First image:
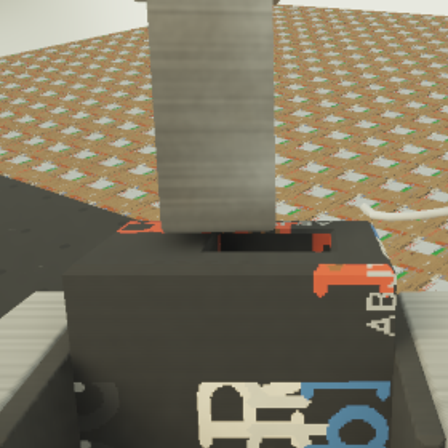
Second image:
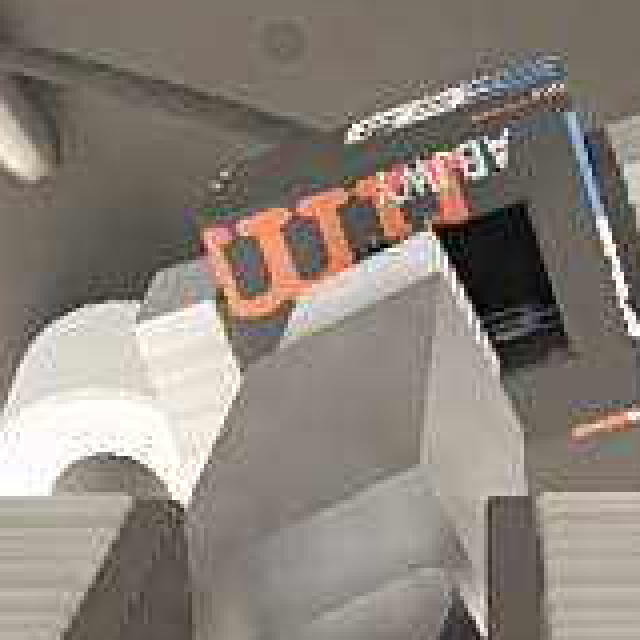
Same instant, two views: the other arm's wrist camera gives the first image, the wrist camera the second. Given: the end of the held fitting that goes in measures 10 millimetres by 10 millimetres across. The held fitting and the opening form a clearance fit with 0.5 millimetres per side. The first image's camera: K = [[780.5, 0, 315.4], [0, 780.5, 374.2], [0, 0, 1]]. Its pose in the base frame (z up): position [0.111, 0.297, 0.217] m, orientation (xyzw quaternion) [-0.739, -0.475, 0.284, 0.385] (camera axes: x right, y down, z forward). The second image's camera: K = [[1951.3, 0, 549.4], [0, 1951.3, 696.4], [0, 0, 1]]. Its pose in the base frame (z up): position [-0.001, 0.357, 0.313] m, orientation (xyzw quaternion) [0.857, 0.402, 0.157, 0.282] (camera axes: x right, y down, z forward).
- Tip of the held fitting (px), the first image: [217, 223]
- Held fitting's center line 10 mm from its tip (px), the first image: [212, 111]
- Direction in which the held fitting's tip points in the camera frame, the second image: [-0.03, -0.40, 0.91]
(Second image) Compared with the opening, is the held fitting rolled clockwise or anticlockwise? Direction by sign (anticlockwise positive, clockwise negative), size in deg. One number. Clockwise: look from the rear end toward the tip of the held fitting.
+8.6
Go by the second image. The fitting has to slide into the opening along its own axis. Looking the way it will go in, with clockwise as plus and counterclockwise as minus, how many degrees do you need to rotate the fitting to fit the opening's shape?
+8.6°
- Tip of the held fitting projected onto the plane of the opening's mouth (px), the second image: [400, 318]
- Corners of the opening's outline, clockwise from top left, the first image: [219, 229], [330, 229], [333, 251], [206, 251]
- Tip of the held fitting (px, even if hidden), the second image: [400, 323]
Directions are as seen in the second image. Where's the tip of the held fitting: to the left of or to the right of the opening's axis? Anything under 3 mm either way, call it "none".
Left
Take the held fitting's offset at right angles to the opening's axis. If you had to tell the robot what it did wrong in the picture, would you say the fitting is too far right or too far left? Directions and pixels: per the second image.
I'd say it's too far left.
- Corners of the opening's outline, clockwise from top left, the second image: [371, 250], [525, 201], [572, 353], [424, 399]
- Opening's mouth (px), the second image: [473, 302]
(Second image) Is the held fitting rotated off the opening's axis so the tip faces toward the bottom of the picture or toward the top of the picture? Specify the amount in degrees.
0.6° down
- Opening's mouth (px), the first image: [272, 239]
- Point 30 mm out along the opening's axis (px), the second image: [471, 425]
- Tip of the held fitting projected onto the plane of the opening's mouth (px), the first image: [217, 238]
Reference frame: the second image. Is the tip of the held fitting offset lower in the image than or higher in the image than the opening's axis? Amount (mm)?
1.1 mm lower
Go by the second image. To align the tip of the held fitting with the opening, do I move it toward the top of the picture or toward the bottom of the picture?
Up
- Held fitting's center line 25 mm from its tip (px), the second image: [382, 422]
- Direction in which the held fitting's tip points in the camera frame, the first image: [0.00, 0.94, 0.33]
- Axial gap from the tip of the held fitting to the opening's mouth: 1.4 mm
